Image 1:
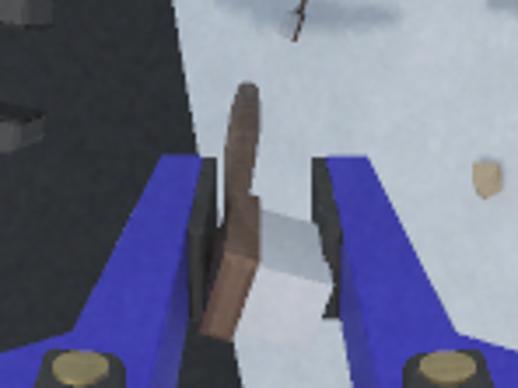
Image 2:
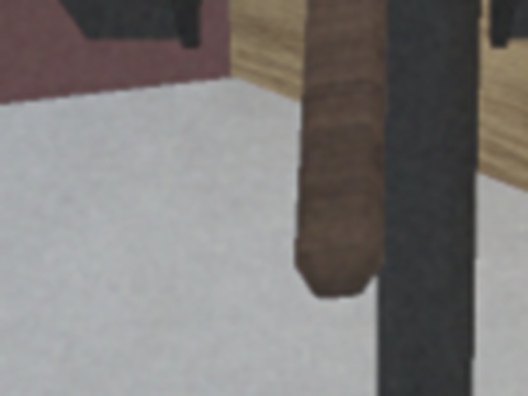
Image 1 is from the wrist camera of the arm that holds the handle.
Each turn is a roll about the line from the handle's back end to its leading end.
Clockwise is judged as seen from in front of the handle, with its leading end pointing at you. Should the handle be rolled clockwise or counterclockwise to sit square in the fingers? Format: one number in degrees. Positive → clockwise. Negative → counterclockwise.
+17
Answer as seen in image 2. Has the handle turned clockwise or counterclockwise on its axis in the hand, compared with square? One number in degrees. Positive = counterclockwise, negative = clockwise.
+17
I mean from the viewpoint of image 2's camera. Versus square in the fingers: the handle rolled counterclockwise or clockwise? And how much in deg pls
17° counterclockwise
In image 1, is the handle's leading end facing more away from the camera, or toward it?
away
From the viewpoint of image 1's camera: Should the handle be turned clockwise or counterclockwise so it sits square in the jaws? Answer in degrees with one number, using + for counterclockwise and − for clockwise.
+17
